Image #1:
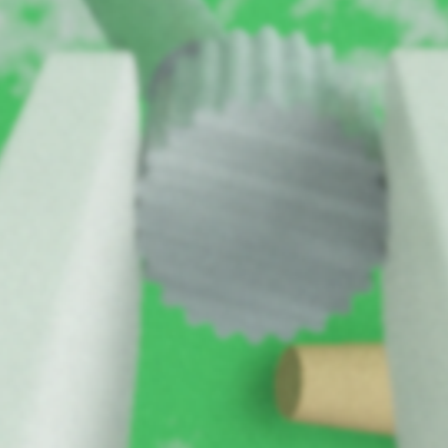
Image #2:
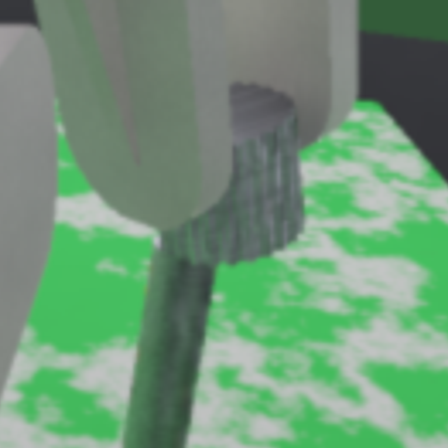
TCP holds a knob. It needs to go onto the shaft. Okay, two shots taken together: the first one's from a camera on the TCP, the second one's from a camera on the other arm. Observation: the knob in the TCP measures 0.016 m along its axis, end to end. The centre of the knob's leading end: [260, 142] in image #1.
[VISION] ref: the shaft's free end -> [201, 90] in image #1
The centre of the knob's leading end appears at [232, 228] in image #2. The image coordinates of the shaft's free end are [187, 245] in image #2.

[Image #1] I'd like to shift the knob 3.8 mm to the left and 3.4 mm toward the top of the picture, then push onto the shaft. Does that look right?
No. Tilt the knob's tail end 17 degrees to the right and 5 degrees toward the bottom of the picture, pivoting on its leading end. Then make that move, and push it straight on.
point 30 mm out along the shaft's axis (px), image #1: [330, 281]
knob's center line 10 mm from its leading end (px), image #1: [261, 191]
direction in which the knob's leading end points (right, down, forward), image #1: [0.03, -0.39, 0.92]
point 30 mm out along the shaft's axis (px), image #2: [226, 6]
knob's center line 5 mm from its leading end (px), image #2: [228, 192]
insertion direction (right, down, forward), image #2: [-0.17, 0.94, 0.29]
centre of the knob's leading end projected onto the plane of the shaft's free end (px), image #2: [228, 249]
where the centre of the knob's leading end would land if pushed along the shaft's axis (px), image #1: [249, 126]
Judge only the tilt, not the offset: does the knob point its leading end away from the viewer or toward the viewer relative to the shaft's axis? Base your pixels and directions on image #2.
away
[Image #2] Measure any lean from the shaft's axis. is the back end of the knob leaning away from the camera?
no
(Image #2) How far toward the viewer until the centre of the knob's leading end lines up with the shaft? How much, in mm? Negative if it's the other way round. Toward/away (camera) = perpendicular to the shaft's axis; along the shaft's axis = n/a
0.8
